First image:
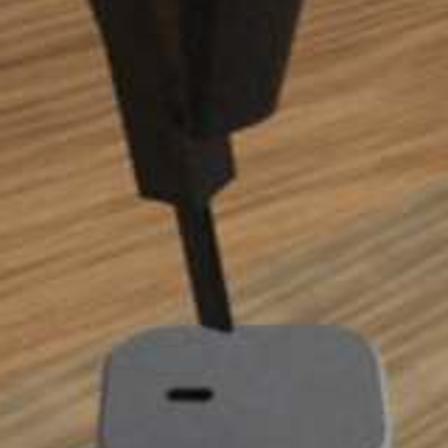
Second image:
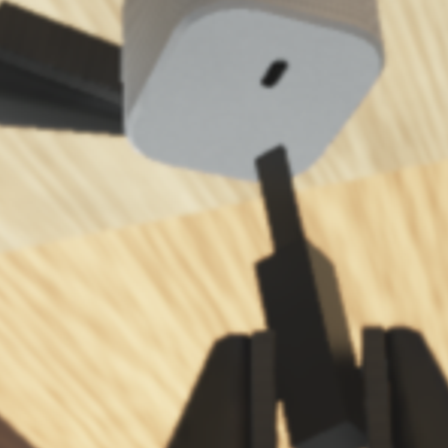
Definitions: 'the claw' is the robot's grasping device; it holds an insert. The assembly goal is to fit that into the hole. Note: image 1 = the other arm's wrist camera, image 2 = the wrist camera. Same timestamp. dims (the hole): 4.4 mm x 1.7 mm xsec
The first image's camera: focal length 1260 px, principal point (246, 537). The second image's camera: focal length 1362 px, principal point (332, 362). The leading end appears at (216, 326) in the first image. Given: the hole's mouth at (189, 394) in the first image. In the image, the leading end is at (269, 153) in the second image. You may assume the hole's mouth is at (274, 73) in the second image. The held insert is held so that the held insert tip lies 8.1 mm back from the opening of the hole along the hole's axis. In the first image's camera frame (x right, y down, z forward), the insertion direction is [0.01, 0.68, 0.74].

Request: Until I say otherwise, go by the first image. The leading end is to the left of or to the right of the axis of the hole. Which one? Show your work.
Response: Leading end at (216, 326), hole at (189, 394)
Gap along the axis ≈ 8.1 mm
Pushed straight in, it lands at (219, 394)
Its miss has a component of 29.5 px to the right
Scale that way ≈ 10.38 px/mm
Offset = 29.5 / 10.38 = 2.8 mm
So: right
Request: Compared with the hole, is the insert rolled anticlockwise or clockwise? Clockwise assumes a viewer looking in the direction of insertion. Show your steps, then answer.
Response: Across its leading end, its midline runs from (200, 321) to (233, 331)
Matched to the hole, that would run from (196, 329) to (237, 324)
So it's rolled about 35° clockwise
So: clockwise
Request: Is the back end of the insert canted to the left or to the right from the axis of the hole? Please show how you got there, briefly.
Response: Leading end at (216, 326)
10 mm back along its center line: (197, 232)
If it were straight, that would be at (213, 233)
The difference has a component of 15.5 px to the left
At about 11.64 px/mm, that's 15.5 / 11.64 = 1.3 mm
Its back end leans asin(1.3 / 10) = 7° that way, so its leading end points to the right
So: left
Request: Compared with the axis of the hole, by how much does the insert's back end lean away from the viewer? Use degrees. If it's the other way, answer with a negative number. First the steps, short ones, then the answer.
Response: If it were straight, the insert would be seen about 52° from end-on
It's seen about 55° from end-on
Its back end leans 55 - 52 = 3° away from the viewer, so its leading end points toward the viewer
So: 3
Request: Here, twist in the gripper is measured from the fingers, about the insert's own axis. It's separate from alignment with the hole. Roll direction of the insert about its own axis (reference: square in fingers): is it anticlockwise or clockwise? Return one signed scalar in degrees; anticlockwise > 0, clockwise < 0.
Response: 29
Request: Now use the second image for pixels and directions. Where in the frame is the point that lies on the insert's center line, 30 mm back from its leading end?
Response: (322, 396)
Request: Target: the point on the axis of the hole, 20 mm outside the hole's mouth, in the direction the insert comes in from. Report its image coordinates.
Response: (290, 236)
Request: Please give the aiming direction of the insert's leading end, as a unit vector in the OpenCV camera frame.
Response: [-0.19, -0.82, 0.55]
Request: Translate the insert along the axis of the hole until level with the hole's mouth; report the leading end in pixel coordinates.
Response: (263, 90)
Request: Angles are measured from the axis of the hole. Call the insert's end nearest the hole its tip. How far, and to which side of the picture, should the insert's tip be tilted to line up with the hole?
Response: 5° to the right
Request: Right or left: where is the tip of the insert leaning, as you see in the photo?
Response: left
